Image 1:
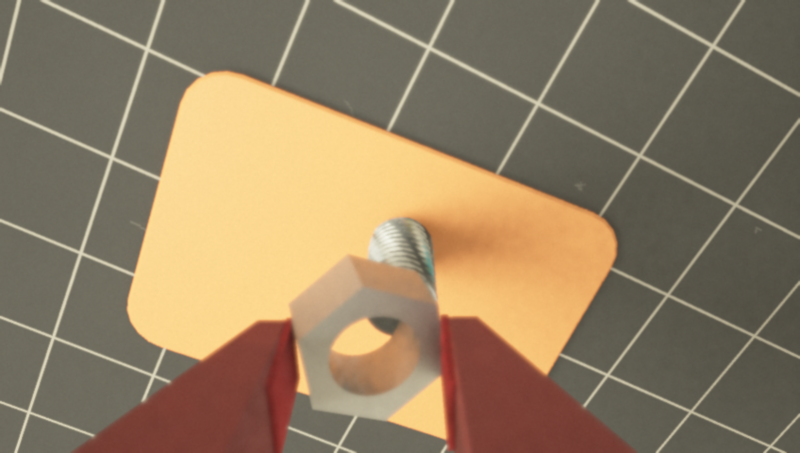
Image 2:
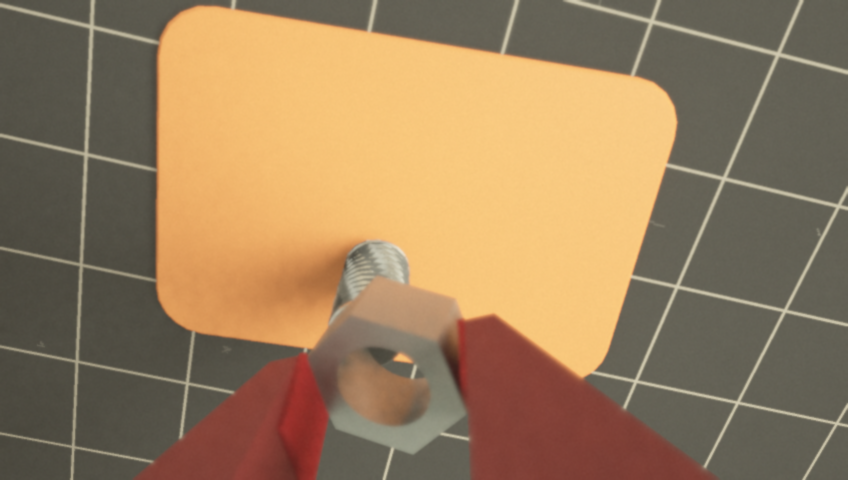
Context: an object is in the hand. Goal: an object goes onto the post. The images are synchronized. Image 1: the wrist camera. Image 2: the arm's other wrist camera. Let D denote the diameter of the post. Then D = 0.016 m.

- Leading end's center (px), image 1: [359, 318]
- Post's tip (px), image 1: [400, 306]
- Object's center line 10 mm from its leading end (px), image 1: [370, 346]
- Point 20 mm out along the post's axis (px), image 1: [399, 364]
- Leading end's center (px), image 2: [406, 342]
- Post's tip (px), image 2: [366, 336]
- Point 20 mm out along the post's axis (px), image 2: [356, 398]
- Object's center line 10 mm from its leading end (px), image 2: [389, 374]
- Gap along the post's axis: 0.50 cm
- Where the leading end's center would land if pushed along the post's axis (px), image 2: [407, 328]
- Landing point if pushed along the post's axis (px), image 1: [360, 306]

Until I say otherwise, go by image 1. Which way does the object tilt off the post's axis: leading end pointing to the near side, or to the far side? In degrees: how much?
1° to the far side

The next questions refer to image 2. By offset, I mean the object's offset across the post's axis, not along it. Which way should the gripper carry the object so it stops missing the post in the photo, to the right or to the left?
It should carry it to the left.

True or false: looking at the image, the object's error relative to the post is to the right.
True
